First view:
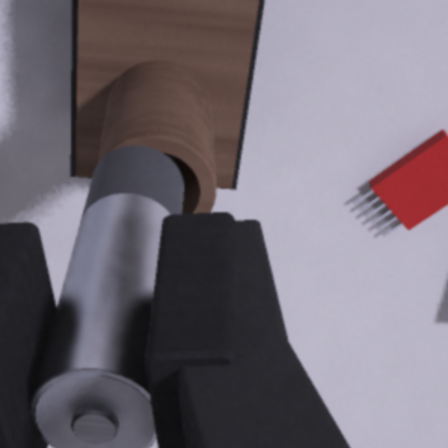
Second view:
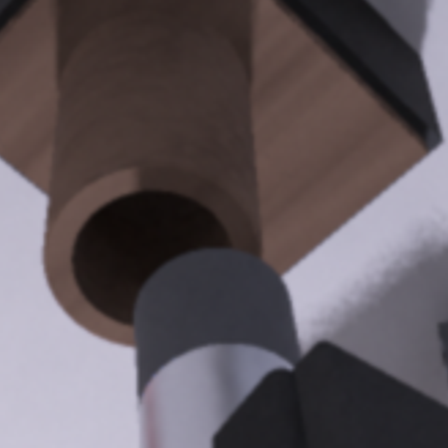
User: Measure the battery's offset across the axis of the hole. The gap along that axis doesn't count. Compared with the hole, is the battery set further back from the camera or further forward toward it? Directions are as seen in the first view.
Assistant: Further forward
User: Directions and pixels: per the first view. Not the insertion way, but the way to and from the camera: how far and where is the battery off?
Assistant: 5 mm too close to the camera
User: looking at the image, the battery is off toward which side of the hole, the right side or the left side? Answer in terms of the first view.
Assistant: the left side
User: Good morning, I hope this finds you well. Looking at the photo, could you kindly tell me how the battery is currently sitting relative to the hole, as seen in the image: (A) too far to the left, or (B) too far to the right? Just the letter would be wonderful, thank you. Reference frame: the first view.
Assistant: A
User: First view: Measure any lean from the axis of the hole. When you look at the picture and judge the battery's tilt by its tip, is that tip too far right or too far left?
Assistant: The tip is too far right.
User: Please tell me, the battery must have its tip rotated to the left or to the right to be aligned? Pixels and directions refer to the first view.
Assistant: To the left.
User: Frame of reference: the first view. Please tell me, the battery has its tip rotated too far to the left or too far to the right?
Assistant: Too far to the right.
